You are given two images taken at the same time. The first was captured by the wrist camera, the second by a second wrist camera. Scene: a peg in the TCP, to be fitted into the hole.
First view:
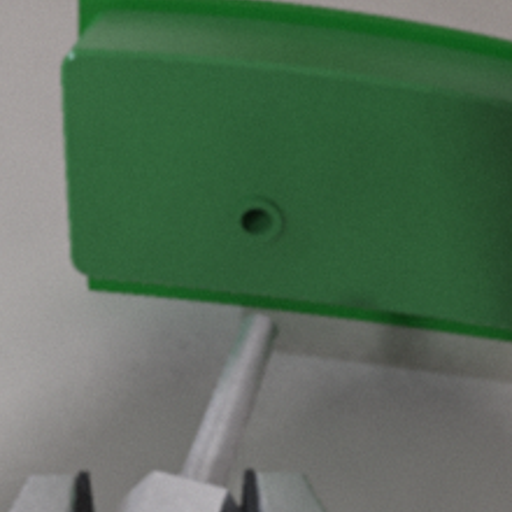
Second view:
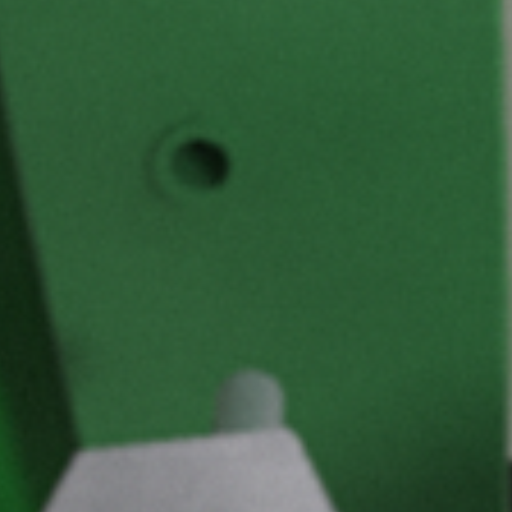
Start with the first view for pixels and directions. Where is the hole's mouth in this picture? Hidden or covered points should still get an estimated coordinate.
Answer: [256, 221]

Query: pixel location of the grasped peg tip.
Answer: [261, 326]

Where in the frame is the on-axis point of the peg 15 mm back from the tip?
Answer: [224, 425]

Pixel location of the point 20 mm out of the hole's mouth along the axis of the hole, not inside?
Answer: [249, 312]

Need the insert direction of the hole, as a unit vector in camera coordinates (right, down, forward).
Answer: [0.12, -0.73, 0.68]

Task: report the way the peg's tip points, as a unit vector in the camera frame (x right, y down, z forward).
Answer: [0.30, -0.70, 0.65]

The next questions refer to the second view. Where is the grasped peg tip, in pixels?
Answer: [250, 398]

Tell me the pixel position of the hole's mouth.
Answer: [200, 166]

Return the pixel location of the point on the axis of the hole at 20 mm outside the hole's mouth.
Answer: [188, 319]

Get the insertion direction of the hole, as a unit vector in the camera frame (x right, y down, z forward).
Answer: [0.00, -0.63, 0.78]

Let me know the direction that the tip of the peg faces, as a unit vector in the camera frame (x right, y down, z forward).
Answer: [0.03, -0.47, 0.88]

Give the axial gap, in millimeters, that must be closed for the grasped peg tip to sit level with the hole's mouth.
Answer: 26.9 mm

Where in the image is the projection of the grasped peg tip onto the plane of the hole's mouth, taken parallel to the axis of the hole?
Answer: [252, 176]

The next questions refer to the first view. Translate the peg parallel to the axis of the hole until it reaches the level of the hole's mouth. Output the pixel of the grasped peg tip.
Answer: [269, 199]

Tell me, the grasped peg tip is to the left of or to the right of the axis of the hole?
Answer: right

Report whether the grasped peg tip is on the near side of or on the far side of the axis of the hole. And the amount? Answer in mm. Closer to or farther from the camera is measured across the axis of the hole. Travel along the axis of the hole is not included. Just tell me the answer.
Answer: 3.7 mm to the near side

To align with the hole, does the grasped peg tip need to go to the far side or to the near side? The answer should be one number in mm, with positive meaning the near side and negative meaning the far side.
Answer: -3.7

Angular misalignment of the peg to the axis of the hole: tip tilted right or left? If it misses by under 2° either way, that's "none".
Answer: right

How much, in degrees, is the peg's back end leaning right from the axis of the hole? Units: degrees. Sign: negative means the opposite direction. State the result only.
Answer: -11

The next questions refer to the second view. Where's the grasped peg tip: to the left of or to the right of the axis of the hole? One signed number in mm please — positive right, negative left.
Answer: 3.9
